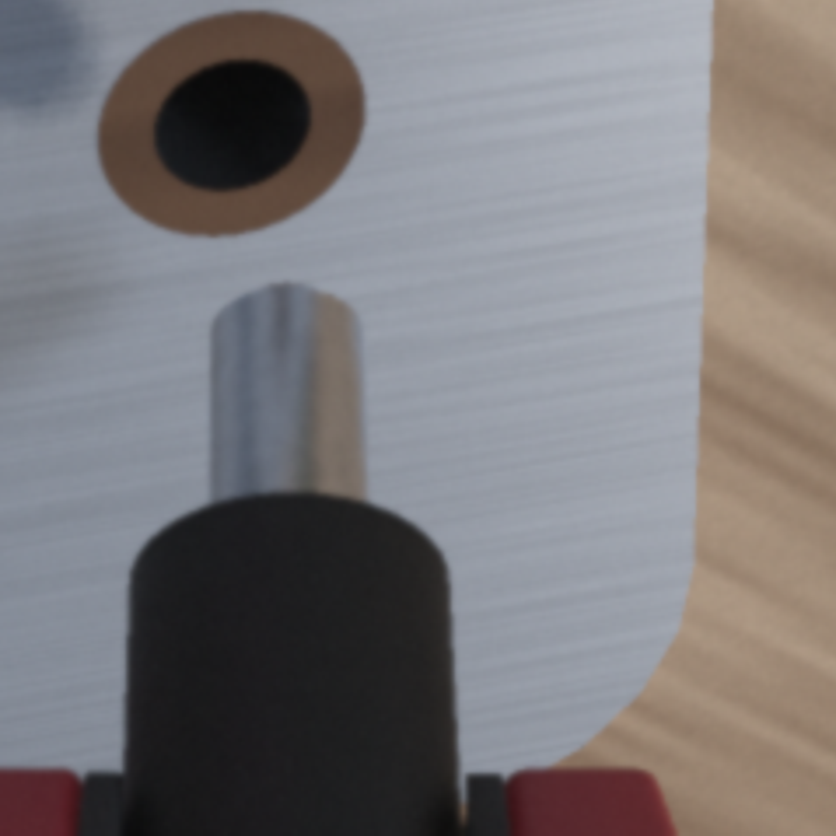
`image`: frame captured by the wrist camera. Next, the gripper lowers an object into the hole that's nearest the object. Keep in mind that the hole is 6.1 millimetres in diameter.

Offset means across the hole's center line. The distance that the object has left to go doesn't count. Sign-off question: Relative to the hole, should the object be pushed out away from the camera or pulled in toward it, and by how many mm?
In toward the camera, 2.5 mm
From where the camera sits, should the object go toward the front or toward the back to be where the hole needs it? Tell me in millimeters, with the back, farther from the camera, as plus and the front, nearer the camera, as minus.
-2.5 mm
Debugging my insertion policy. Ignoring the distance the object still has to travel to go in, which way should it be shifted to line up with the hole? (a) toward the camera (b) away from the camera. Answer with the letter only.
a
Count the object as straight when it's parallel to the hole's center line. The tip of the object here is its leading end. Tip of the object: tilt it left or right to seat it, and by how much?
Left by 14°
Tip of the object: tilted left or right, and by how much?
Right by 14°
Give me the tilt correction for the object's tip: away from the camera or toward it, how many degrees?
Away from the camera, 10°
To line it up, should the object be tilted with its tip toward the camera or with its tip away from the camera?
Tilt it 10° with its tip away from the camera.
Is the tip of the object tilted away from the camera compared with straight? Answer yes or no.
no
